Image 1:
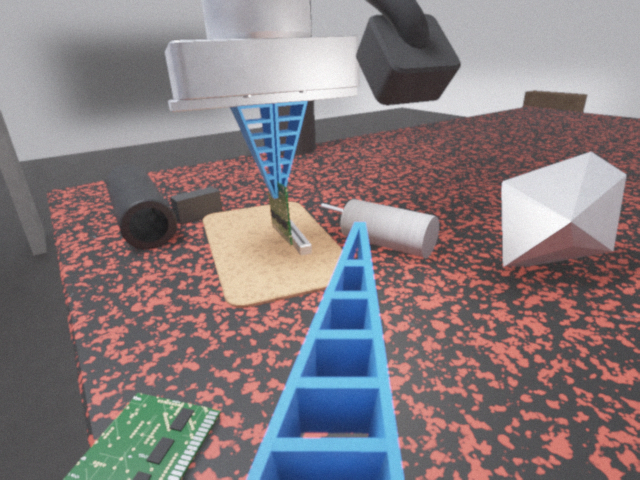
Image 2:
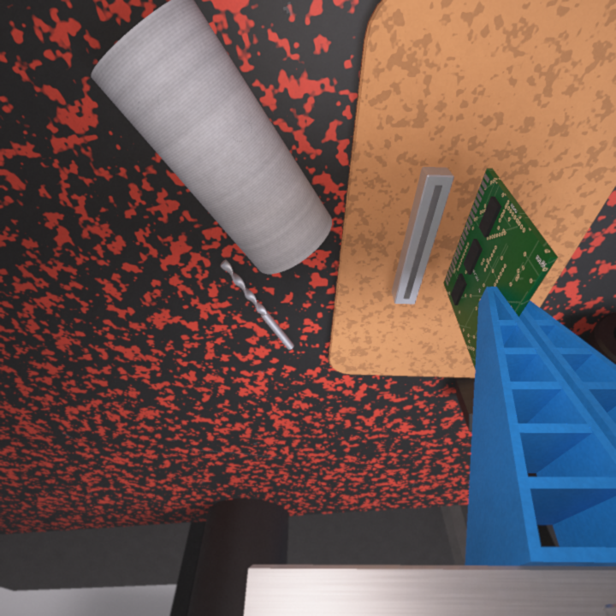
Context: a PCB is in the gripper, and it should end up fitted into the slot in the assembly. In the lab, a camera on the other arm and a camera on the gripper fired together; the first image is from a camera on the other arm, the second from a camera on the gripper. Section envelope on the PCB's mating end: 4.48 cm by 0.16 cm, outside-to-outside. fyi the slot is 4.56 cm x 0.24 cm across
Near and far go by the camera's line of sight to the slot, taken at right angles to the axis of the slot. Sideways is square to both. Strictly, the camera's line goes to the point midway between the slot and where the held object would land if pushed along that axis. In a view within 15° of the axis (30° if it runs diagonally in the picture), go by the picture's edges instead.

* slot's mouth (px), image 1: (294, 231)
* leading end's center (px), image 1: (281, 235)
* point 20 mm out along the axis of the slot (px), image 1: (293, 206)
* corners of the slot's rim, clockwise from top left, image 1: (284, 220), (287, 220), (306, 243), (302, 244)
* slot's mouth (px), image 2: (420, 248)
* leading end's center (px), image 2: (464, 233)
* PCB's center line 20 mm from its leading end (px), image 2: (484, 274)
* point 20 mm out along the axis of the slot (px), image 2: (435, 284)
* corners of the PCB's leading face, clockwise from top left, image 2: (485, 168), (491, 168), (447, 282), (443, 282)
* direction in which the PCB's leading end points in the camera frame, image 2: [0.00, -0.73, 0.68]
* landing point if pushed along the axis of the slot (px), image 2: (461, 229)
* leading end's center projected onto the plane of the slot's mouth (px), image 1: (282, 238)
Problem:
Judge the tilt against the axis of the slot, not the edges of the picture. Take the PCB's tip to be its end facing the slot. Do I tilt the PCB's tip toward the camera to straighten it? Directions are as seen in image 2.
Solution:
No.
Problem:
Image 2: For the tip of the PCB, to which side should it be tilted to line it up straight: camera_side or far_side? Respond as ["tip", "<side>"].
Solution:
["tip", "far_side"]
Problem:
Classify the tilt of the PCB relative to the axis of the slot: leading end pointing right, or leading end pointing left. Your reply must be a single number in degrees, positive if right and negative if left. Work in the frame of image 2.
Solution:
3.2
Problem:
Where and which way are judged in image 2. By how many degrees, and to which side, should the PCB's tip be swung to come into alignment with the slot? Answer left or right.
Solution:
3.2 degrees, left
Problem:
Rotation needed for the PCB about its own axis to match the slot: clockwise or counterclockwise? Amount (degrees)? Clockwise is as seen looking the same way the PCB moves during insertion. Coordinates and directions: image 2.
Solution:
clockwise, 2.2°
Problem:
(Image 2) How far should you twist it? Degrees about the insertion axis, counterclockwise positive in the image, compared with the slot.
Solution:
-2.2
